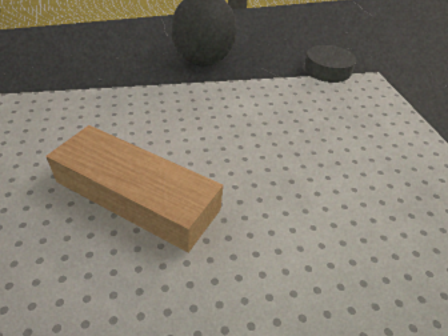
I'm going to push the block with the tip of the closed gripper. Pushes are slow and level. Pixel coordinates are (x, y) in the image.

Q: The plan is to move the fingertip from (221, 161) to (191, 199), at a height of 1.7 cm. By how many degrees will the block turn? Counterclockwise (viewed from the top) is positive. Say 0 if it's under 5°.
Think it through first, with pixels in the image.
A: In the image, it goes mostly down.
The center of mass is at (134, 183). Projected to the push's height, it's at (133, 177).
The push's line passes right of the center of mass.
Pushing down, right of the center of mass, turns it clockwise.
Answer: -20
